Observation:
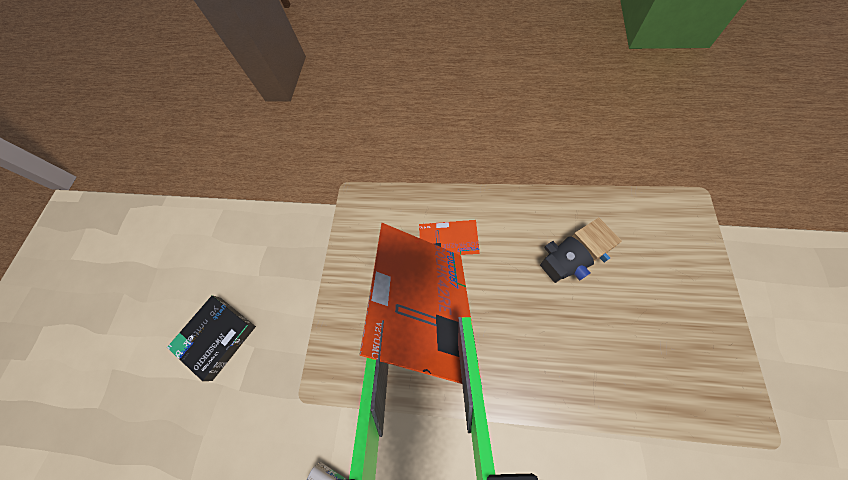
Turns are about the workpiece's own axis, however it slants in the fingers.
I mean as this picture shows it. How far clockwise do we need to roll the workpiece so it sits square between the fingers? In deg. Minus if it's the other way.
-31
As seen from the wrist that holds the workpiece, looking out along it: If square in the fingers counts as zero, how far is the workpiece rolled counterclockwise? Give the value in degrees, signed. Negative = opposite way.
-31
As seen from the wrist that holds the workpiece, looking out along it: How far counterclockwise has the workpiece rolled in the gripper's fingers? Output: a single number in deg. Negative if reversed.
-31
